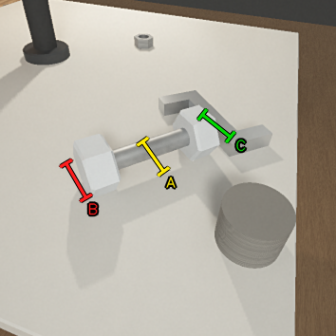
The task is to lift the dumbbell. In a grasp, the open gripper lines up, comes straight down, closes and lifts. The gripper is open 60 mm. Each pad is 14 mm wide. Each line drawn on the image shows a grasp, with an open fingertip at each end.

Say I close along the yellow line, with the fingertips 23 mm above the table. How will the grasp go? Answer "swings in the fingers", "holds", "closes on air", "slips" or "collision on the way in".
holds
